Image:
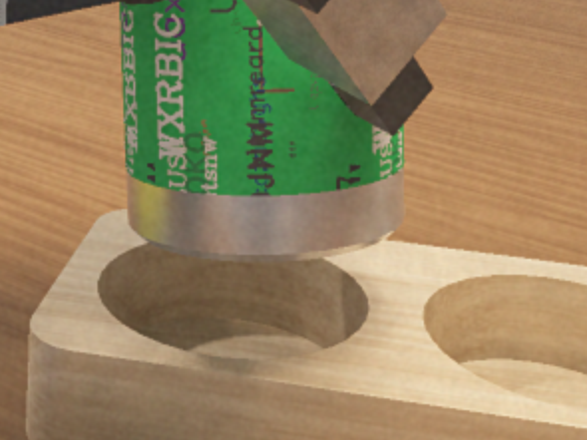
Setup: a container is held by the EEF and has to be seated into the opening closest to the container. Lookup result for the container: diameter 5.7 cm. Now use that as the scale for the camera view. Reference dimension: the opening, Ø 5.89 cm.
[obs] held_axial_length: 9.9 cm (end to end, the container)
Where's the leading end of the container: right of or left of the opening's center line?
Right

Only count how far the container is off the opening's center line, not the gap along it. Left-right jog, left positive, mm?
5.5 mm
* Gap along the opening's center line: 18.7 mm
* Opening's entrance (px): (233, 290)

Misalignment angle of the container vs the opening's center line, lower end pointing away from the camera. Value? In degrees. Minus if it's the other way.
-7
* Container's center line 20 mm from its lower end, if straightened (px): (273, 132)

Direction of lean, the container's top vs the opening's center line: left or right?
Left

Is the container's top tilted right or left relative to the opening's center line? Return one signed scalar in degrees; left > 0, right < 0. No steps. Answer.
6
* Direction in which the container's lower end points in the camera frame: [0.03, 0.99, 0.13]
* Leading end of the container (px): (265, 223)

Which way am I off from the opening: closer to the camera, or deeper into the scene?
Closer to the camera.
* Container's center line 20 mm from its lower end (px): (263, 128)
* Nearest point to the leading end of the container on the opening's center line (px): (240, 210)
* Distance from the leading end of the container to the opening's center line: 8.2 mm
